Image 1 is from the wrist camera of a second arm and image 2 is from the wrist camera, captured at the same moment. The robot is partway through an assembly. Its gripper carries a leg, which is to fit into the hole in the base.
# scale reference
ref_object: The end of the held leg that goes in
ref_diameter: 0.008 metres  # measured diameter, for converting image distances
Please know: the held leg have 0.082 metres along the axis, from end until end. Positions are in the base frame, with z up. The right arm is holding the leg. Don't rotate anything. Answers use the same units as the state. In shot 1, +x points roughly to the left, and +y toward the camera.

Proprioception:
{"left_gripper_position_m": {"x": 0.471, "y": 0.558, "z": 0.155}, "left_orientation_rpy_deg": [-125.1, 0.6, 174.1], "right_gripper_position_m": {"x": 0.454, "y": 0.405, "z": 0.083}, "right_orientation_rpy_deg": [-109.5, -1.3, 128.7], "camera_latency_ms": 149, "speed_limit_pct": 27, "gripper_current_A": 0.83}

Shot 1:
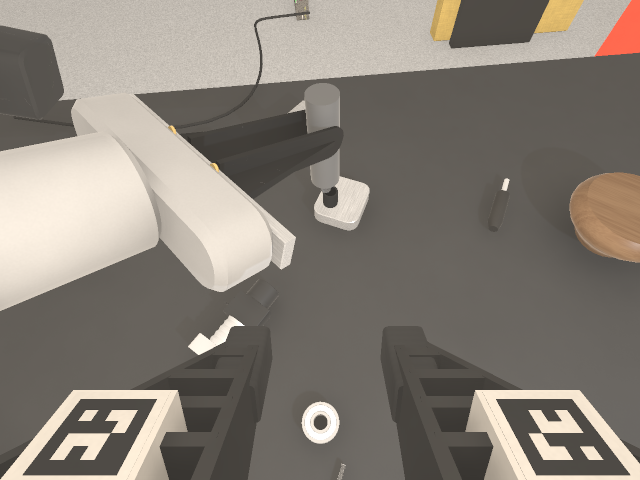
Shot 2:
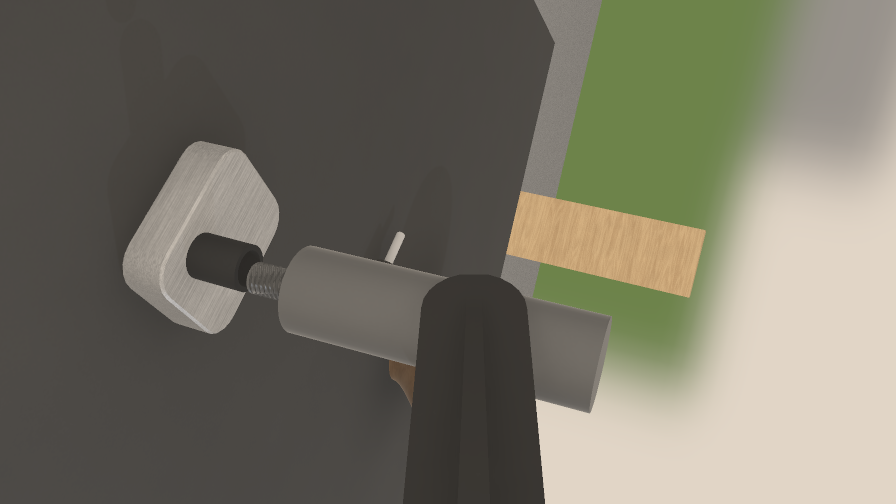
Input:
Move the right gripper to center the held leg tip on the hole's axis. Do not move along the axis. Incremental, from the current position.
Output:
{"x": -0.004, "y": -0.001, "z": 0.000}

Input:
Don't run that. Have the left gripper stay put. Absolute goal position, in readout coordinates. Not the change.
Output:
{"x": 0.471, "y": 0.558, "z": 0.155}

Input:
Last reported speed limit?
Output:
27%
